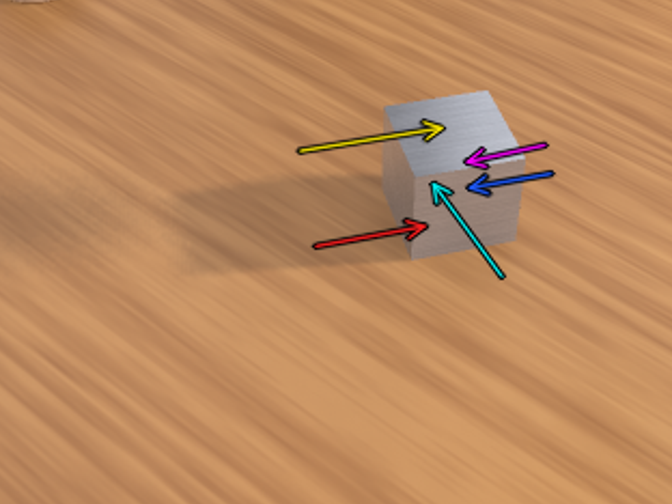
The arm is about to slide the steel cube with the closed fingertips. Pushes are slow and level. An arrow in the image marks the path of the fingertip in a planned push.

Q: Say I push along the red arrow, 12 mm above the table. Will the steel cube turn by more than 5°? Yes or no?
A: Yes
